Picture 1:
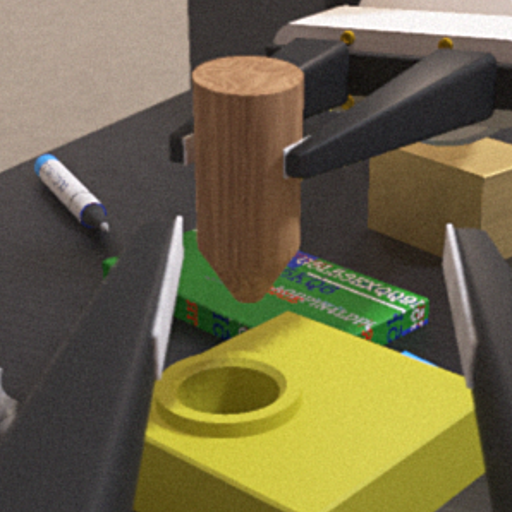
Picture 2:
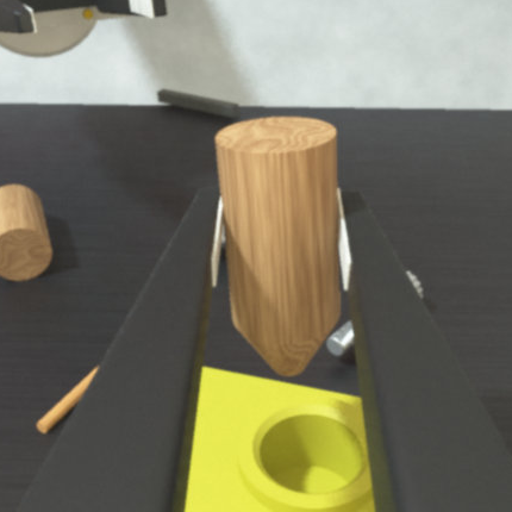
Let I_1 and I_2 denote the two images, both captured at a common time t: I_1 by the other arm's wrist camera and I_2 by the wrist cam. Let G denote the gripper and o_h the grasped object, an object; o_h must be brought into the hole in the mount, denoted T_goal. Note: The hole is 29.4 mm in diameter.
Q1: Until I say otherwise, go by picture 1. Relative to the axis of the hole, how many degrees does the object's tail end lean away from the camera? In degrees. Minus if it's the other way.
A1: -6
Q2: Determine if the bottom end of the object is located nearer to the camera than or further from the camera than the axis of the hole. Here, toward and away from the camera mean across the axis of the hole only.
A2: nearer
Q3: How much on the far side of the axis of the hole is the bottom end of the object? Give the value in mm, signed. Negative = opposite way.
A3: -2.9
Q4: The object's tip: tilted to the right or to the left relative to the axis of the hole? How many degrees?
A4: 1 degree left
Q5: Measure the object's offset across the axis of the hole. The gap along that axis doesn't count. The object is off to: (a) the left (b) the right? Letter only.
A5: b
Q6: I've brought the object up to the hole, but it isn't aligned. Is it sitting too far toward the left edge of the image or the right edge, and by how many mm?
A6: The right edge, 6.1 mm
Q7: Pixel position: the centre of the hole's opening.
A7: [228, 384]
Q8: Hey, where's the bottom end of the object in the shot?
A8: [248, 295]
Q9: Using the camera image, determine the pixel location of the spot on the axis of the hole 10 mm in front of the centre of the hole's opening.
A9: [227, 353]
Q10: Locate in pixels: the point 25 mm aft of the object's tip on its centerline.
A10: [248, 213]
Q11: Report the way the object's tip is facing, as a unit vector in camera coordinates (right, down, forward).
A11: [-0.03, 0.86, 0.51]
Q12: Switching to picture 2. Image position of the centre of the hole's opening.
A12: [311, 446]
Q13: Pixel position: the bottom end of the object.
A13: [289, 366]
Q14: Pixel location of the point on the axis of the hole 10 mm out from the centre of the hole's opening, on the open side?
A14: [312, 420]
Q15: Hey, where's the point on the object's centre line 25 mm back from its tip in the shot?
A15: [284, 282]
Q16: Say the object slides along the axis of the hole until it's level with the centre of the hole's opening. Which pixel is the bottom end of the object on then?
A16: [287, 447]
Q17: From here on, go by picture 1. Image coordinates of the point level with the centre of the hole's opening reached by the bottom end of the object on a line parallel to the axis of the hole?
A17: [250, 389]
